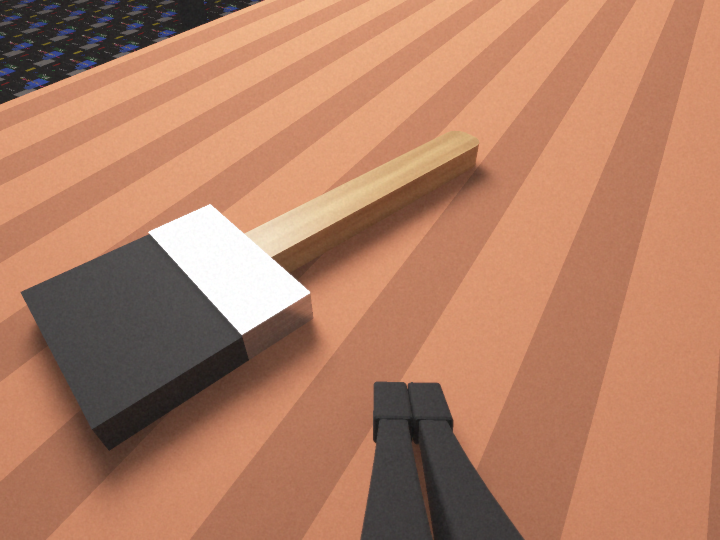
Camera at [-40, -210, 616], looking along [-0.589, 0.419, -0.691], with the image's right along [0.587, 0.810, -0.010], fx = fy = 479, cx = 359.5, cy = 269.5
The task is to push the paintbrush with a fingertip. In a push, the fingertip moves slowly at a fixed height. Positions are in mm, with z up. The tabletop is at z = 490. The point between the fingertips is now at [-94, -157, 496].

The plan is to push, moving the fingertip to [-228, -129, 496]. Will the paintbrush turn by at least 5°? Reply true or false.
true
